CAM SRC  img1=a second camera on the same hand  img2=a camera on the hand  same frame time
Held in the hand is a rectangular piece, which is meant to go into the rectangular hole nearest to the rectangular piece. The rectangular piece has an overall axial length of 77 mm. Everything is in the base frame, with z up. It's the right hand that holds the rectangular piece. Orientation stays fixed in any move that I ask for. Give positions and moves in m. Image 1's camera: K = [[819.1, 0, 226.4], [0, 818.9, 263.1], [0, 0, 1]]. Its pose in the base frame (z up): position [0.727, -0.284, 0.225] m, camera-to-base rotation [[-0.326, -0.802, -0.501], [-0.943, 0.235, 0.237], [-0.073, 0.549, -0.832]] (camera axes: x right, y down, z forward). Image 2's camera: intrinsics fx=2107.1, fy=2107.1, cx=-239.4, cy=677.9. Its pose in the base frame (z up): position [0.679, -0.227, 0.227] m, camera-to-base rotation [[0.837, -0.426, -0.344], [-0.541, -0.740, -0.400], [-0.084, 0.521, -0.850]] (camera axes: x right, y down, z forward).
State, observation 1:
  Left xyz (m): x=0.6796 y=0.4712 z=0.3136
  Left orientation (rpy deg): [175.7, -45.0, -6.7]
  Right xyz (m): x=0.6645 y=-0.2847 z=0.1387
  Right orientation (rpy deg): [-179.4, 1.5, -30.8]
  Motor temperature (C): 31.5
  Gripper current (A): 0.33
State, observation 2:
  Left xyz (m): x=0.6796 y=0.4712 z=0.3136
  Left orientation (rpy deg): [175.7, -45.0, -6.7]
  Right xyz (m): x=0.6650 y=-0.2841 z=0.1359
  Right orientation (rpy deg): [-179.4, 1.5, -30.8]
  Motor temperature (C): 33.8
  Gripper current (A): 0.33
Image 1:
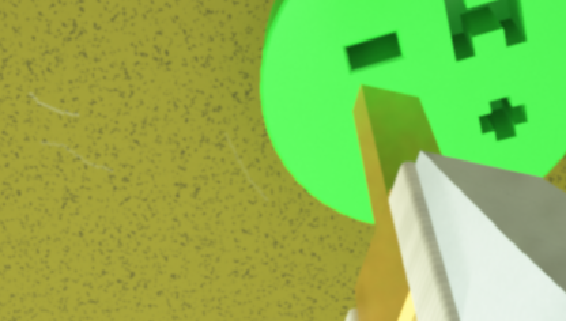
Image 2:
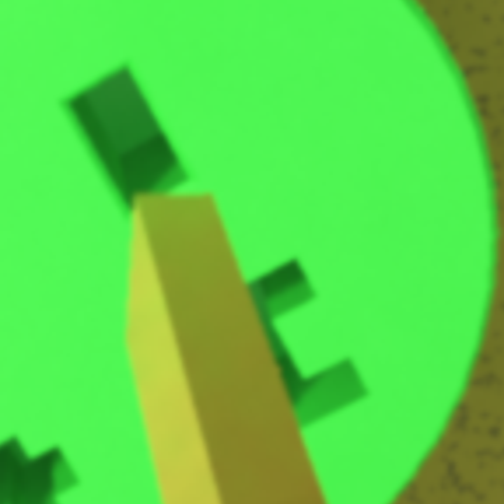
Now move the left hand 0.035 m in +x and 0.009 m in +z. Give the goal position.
x=0.7146 y=0.4712 z=0.3226
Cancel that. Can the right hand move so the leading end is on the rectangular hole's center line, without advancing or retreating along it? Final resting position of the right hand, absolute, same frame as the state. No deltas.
x=0.6641 y=-0.2841 z=0.1359
